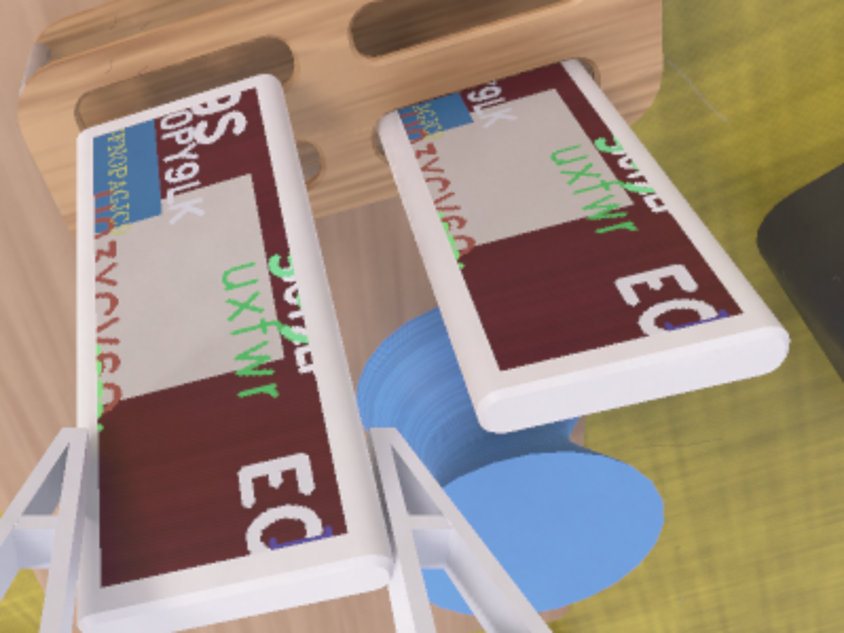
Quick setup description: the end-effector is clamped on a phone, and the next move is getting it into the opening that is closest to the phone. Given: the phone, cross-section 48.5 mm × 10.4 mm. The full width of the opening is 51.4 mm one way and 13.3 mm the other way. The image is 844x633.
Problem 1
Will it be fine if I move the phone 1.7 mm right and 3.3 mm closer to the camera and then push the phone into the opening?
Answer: No. Tilt the phone's tail end 3° left and 9° closer to the camera, pivoting on its tip. Then make that move, and push it straight in.
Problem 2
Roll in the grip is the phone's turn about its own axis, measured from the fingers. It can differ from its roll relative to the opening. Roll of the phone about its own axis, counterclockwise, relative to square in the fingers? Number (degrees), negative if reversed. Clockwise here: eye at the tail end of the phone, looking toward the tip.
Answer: 17
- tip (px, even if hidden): [178, 117]
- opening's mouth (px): [185, 93]
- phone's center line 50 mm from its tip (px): [196, 274]
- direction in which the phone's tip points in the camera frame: [-0.08, -0.76, 0.65]
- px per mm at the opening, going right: 4.3
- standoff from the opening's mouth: 5.1 mm
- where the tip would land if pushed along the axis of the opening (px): [178, 106]
